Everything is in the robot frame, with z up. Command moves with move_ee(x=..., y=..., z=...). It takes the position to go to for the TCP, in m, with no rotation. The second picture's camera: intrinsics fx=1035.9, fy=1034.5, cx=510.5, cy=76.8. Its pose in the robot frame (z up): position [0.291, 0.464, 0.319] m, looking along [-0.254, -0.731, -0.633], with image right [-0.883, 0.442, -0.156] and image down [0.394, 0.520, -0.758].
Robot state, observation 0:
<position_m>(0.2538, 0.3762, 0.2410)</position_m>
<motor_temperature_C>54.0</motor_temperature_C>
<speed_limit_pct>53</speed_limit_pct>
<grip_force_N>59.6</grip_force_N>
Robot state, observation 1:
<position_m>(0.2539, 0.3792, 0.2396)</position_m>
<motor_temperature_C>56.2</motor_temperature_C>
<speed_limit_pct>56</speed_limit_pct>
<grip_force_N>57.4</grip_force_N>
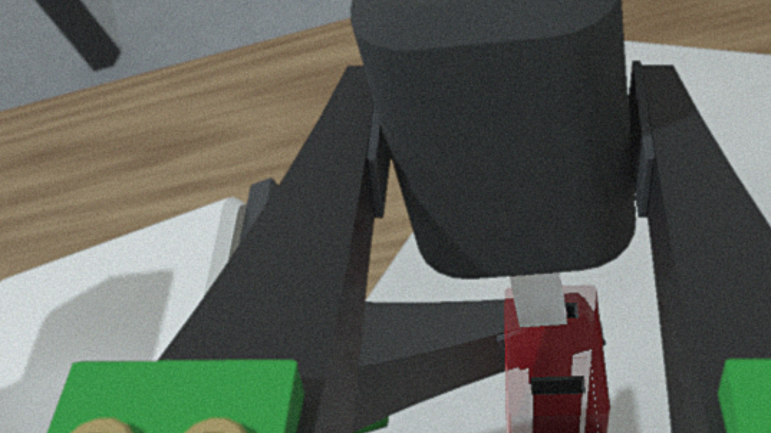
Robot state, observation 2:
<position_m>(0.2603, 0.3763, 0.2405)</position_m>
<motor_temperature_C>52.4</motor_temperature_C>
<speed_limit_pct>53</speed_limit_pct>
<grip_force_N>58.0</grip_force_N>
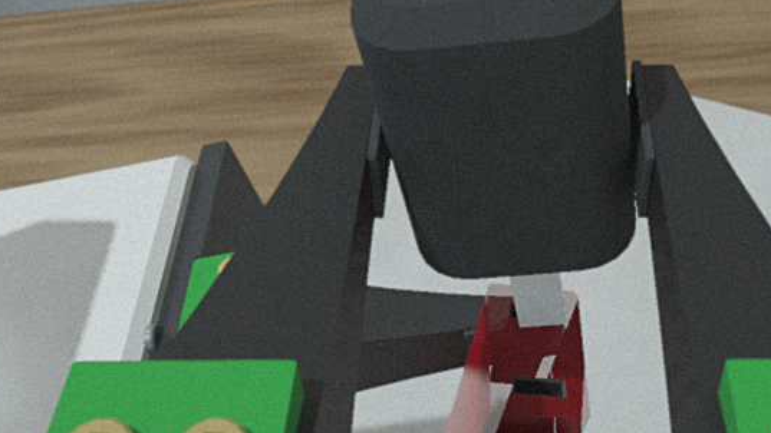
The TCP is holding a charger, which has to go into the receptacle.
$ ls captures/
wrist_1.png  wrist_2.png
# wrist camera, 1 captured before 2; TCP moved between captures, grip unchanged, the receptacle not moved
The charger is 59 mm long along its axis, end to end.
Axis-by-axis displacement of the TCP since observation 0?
(0.0065, 0.0001, -0.0005)

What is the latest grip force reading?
58.0 N

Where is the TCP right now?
(0.2603, 0.3763, 0.2405)

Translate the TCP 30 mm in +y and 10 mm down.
move_ee(x=0.2603, y=0.4063, z=0.2305)
